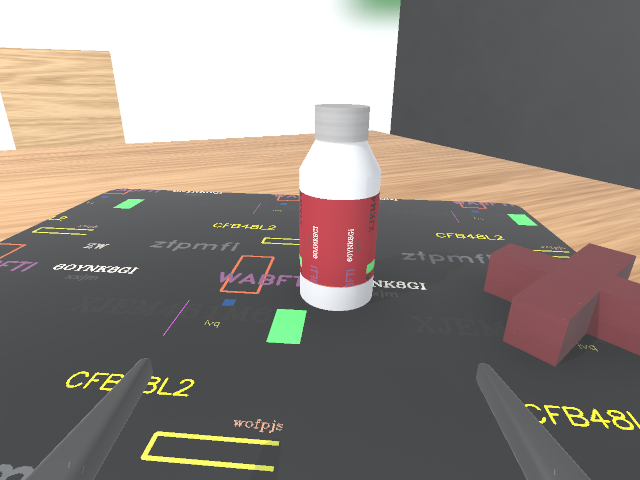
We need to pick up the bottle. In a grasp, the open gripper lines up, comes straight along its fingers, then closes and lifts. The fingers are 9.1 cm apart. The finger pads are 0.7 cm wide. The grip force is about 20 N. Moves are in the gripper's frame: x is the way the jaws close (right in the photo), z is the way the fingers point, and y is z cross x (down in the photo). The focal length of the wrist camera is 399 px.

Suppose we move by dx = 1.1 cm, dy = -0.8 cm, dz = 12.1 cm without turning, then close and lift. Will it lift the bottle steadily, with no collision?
Yes.

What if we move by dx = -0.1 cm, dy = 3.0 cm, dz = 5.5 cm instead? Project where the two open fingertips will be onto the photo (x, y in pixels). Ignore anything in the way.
[209, 336] and [418, 339]

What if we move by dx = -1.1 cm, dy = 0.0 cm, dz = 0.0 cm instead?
[112, 365] and [438, 370]
